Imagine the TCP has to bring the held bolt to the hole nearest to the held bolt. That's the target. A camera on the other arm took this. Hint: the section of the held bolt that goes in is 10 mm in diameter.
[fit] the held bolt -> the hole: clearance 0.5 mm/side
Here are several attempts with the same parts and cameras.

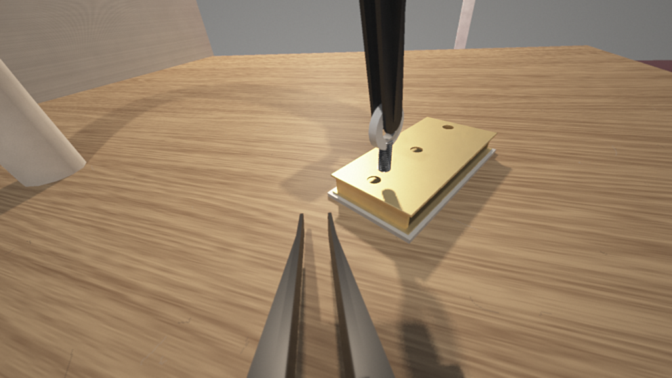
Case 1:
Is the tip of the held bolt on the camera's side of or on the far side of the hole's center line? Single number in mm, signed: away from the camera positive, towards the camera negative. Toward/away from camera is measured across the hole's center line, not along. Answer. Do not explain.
-0.5
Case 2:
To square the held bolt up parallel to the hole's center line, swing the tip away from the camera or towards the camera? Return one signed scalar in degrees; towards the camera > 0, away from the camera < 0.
0
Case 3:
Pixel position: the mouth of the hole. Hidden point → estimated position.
[374, 179]
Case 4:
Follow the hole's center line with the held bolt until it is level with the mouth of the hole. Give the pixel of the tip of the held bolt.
[383, 180]
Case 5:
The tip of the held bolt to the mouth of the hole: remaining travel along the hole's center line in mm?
9.9 mm

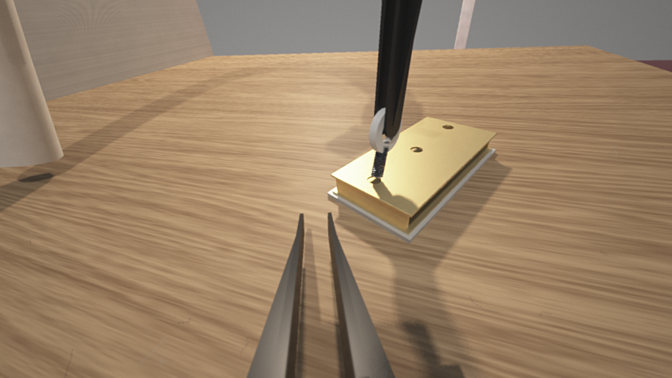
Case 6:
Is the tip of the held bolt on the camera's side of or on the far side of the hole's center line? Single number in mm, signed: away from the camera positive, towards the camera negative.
-0.7
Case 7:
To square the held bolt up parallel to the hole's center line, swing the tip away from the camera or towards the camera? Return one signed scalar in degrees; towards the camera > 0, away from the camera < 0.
-17
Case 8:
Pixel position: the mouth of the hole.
[374, 179]
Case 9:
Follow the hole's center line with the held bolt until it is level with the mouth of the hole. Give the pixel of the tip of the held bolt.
[376, 180]
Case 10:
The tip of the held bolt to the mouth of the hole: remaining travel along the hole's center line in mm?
4.0 mm

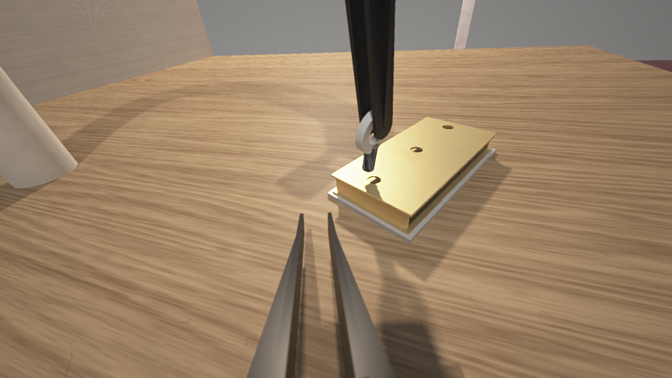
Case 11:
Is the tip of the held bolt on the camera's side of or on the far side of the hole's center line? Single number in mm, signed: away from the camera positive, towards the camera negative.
3.7
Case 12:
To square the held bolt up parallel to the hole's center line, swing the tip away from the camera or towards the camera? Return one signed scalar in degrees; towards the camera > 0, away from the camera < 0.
10
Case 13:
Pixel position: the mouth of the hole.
[374, 179]
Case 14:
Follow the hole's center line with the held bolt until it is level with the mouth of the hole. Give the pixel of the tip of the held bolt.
[367, 176]
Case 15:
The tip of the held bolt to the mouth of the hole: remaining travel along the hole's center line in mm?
7.7 mm

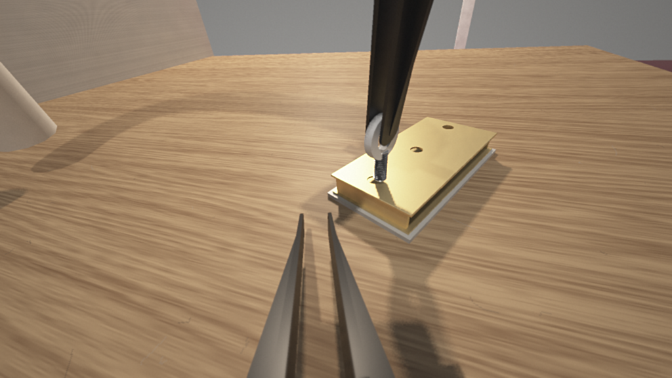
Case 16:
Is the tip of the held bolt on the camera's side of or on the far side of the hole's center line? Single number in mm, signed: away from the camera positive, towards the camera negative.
-1.9
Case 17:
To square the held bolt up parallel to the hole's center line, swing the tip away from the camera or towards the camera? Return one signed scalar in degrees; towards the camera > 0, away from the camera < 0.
0
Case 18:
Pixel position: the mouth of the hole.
[374, 179]
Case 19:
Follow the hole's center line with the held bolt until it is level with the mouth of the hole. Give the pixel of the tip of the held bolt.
[379, 181]
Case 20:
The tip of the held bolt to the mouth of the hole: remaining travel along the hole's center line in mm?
2.9 mm

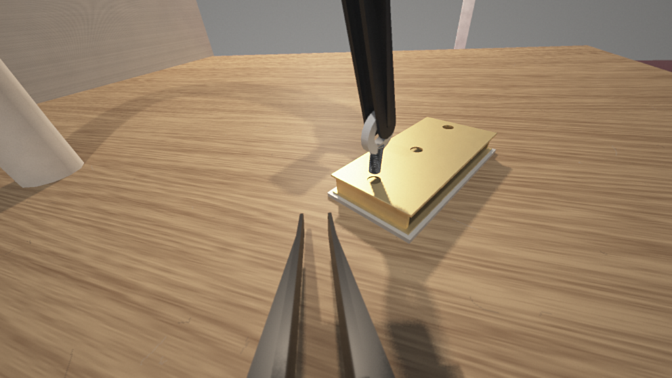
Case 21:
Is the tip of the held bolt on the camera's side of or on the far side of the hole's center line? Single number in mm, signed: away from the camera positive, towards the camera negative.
3.9
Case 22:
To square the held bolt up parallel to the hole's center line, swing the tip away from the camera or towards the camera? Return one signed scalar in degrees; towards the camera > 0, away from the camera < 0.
4
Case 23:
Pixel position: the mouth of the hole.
[374, 179]
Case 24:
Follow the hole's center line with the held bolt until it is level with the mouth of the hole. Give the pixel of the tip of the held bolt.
[374, 176]
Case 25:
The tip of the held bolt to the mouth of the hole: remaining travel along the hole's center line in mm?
5.3 mm

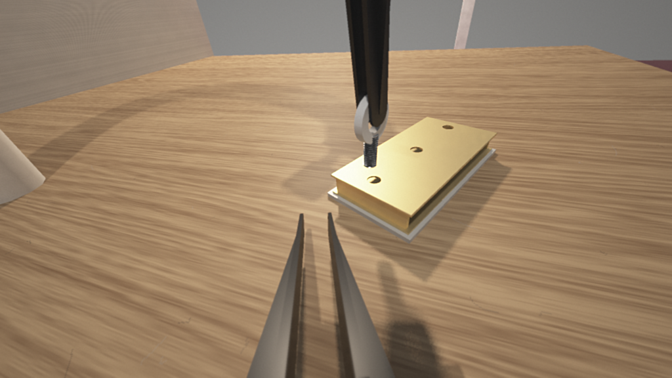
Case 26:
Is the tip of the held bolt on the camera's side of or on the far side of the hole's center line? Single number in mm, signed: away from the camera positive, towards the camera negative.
-5.2
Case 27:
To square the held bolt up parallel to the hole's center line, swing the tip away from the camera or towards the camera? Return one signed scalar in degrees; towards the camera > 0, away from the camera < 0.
-2
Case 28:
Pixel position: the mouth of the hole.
[374, 179]
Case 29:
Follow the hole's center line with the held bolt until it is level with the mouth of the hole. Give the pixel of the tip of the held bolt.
[369, 183]
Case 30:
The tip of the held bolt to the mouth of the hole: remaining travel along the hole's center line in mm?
16.1 mm

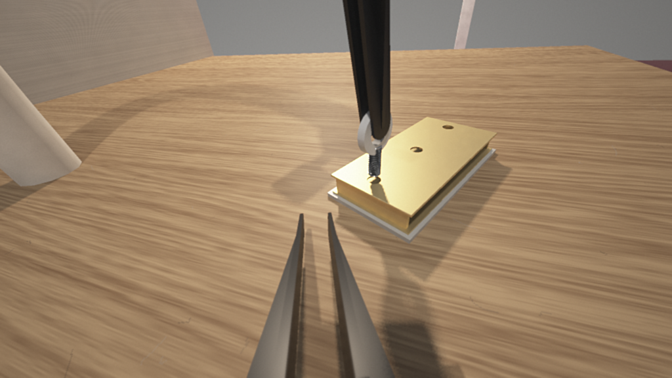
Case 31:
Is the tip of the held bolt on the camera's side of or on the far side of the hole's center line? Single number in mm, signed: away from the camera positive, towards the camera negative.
0.0
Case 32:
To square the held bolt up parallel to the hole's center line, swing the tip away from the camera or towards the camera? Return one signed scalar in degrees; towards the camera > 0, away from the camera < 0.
0
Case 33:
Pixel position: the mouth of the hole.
[374, 179]
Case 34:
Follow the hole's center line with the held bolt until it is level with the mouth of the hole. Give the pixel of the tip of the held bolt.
[374, 179]
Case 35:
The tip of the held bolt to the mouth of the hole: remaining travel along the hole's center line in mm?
5.5 mm

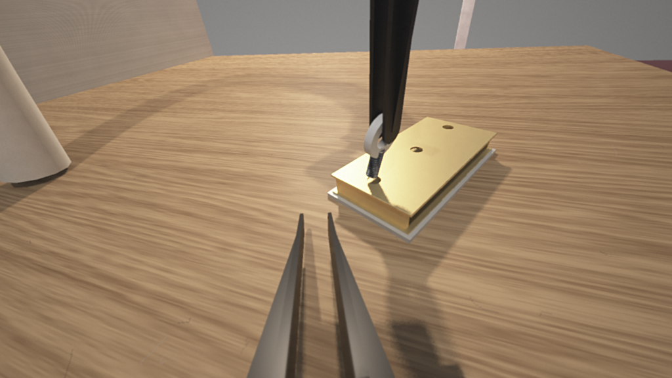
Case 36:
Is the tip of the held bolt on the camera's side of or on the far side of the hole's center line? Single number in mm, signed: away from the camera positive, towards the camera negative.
0.9
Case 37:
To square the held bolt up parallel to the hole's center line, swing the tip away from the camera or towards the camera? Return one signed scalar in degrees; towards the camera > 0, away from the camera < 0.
3
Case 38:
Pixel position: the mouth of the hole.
[374, 179]
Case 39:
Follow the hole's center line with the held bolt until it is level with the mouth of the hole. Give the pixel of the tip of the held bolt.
[371, 179]
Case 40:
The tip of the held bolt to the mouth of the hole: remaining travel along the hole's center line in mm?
3.8 mm
